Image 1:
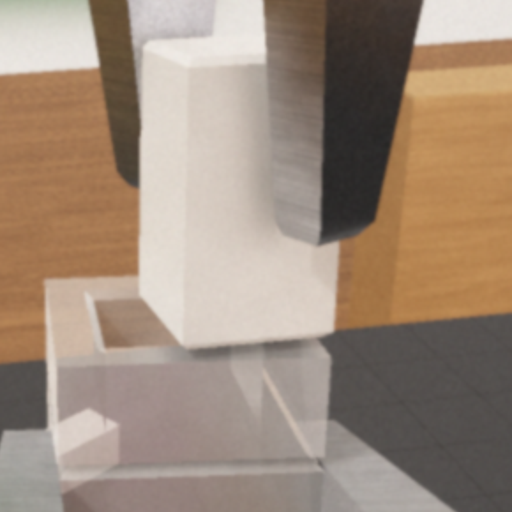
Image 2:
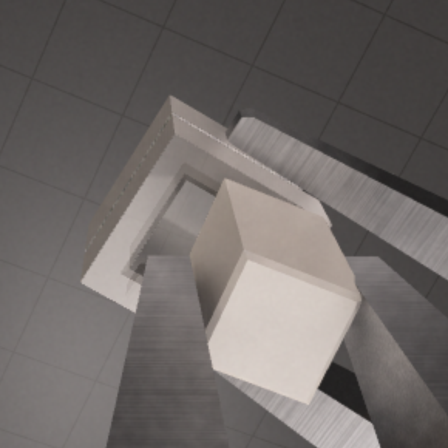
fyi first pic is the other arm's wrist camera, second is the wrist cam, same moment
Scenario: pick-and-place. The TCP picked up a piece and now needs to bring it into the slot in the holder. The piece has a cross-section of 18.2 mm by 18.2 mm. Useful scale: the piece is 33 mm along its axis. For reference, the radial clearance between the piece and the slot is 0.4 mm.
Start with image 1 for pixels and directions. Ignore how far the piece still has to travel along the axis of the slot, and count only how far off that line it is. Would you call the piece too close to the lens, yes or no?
Yes
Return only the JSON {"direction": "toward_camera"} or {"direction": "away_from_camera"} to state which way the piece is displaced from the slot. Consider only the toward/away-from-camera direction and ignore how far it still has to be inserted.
{"direction": "toward_camera"}
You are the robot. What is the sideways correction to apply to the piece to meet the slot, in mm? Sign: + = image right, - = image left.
-7 mm
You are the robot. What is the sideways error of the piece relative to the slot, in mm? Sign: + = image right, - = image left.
+7 mm
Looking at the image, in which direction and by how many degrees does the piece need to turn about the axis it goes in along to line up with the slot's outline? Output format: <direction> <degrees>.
clockwise 8.7
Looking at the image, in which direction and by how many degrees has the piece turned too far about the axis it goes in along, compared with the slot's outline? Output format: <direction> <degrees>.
counterclockwise 8.7
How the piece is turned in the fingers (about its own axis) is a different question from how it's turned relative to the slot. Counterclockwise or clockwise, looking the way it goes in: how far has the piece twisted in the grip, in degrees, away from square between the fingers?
clockwise, 22.1 degrees
